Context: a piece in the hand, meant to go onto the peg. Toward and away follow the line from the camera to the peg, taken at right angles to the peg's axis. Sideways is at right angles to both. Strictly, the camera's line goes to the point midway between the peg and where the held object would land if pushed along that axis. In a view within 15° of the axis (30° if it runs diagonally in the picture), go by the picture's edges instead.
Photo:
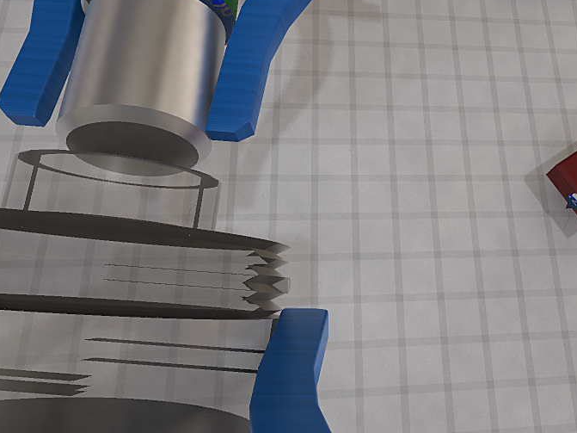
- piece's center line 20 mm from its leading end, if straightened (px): (100,291)
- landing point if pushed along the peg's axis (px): (129,144)
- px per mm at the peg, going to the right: 6.2

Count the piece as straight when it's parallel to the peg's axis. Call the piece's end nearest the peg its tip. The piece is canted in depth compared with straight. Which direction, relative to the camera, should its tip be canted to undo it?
Away from the camera

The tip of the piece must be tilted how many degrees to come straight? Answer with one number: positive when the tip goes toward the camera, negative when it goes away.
-15°
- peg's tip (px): (134,151)
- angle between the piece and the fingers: 64 degrees
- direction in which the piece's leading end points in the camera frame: [0.07, -0.96, 0.27]

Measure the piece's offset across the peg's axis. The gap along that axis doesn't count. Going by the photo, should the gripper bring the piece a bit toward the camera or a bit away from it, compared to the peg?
A bit away from the camera, 2.3 mm.

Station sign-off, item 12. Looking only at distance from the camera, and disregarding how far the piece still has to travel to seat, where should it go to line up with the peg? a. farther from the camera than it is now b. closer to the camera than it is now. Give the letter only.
a
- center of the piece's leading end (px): (124,171)
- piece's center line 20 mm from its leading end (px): (99,295)
